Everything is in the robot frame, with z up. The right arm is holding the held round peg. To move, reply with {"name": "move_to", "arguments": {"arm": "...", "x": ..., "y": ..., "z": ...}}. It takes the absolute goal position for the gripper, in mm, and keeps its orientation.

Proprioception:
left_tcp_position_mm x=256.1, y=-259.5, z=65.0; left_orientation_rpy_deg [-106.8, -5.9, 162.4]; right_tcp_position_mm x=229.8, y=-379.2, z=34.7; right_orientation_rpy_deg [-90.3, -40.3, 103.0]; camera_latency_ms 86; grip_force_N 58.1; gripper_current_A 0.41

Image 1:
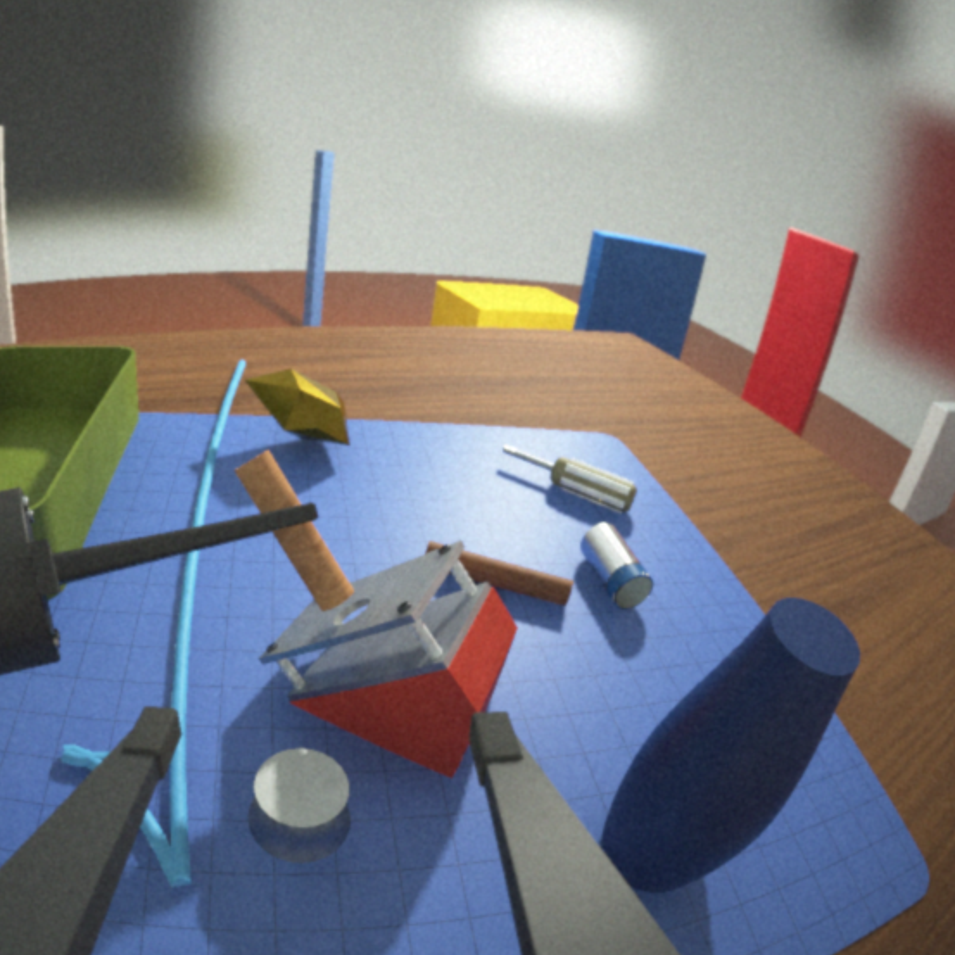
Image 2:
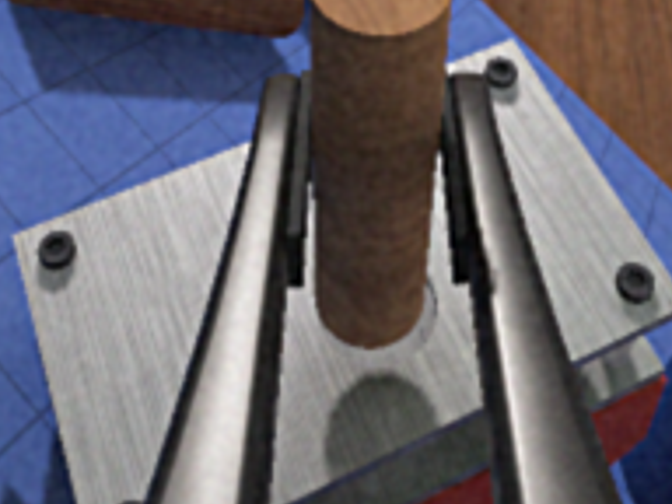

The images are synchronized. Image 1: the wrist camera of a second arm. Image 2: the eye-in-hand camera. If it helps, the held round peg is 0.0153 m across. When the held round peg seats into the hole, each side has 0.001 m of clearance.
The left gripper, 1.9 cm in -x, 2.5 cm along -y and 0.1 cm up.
{"name": "move_to", "arguments": {"arm": "left", "x": 237.1, "y": -284.5, "z": 66.0}}
